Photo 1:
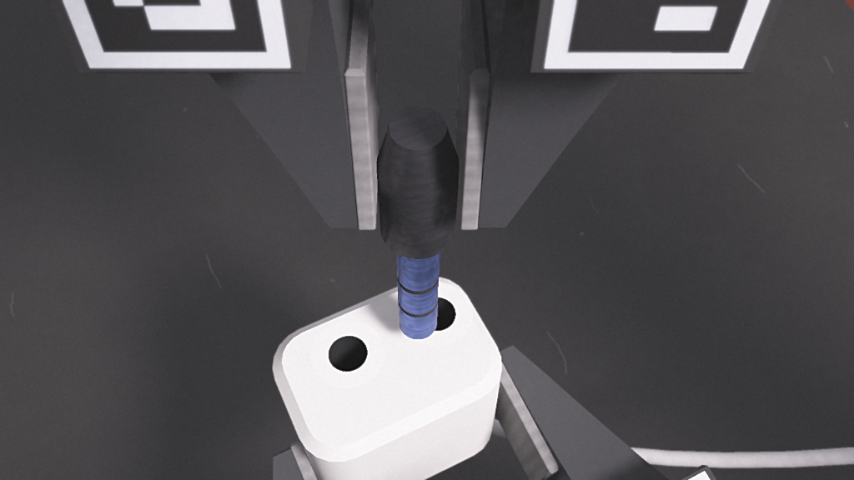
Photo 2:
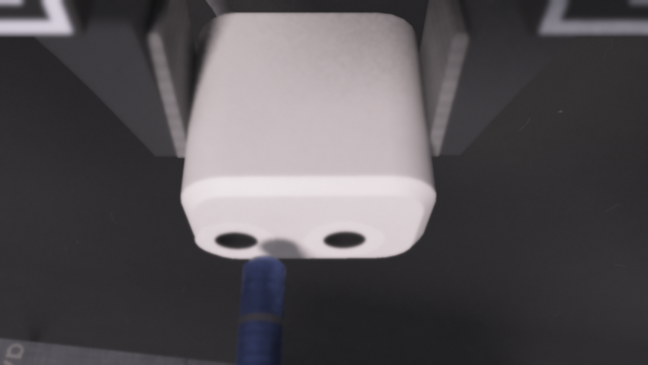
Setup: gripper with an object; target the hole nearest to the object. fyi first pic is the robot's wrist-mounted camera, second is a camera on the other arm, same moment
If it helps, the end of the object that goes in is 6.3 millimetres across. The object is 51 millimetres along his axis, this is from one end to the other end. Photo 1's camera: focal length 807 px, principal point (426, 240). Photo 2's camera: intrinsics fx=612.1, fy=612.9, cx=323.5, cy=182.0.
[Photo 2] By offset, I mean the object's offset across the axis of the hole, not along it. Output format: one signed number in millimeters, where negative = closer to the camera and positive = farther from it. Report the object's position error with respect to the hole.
-3
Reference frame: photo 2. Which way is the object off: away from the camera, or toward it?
toward
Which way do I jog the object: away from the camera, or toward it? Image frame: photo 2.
away
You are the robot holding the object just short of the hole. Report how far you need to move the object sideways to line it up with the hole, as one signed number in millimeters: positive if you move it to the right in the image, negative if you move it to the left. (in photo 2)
-5 mm
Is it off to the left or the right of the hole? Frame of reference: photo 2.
right
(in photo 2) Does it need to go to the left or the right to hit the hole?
left
